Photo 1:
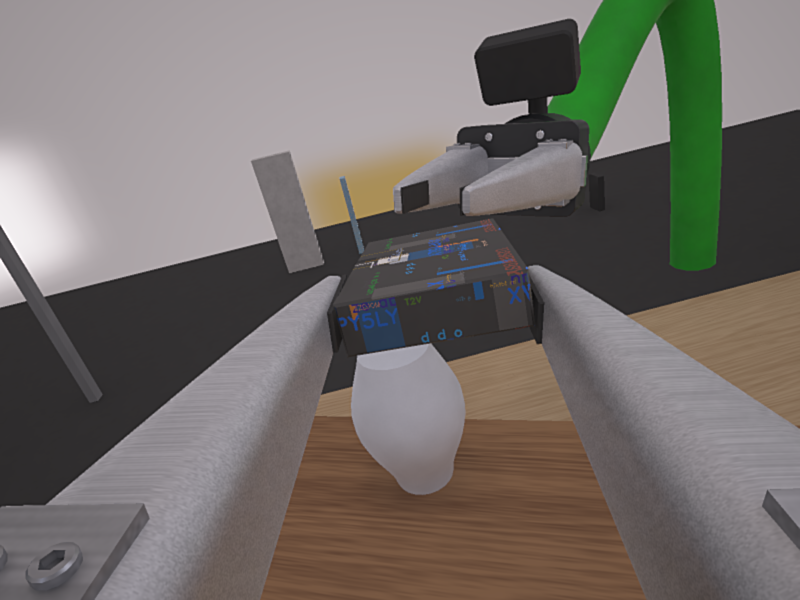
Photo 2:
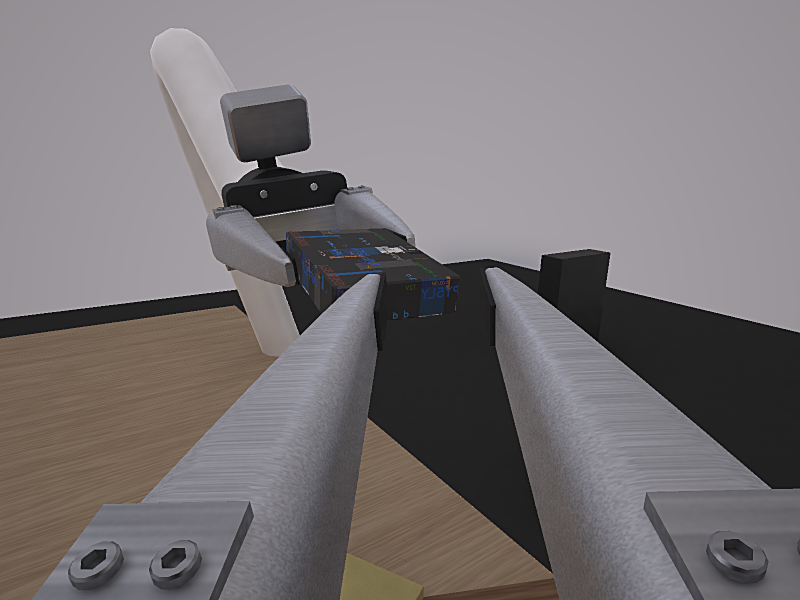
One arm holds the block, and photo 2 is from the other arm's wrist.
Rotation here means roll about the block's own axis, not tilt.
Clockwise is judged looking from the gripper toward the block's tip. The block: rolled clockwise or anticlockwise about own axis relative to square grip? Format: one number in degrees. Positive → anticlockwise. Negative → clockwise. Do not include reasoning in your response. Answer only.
+8
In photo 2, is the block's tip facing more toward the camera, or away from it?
Toward
